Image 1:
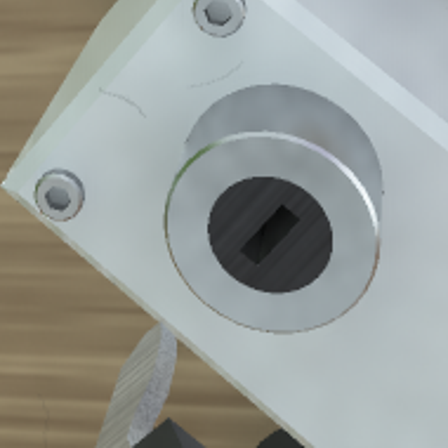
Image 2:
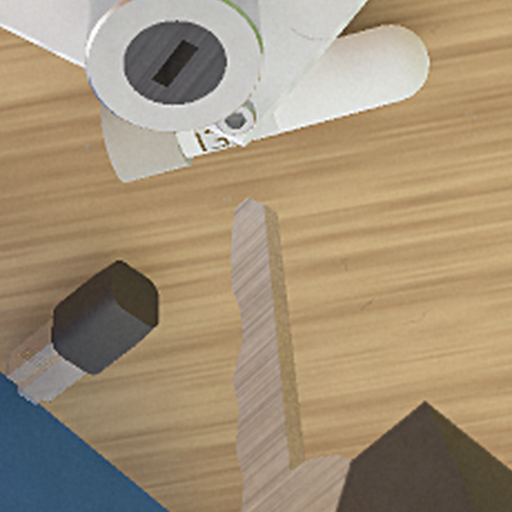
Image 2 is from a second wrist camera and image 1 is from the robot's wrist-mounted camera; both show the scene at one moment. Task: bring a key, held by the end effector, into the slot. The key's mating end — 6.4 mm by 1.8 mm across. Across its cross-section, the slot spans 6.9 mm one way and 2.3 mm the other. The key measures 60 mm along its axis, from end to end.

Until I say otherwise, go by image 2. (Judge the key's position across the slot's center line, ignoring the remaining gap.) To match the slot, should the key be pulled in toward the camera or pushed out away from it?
Pulled in
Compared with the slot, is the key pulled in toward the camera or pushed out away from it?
Pushed out
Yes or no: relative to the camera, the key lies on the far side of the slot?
Yes
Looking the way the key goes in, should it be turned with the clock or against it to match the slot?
Against it
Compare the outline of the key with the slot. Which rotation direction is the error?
Clockwise
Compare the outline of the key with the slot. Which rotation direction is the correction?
Counterclockwise
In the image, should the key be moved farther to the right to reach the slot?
No
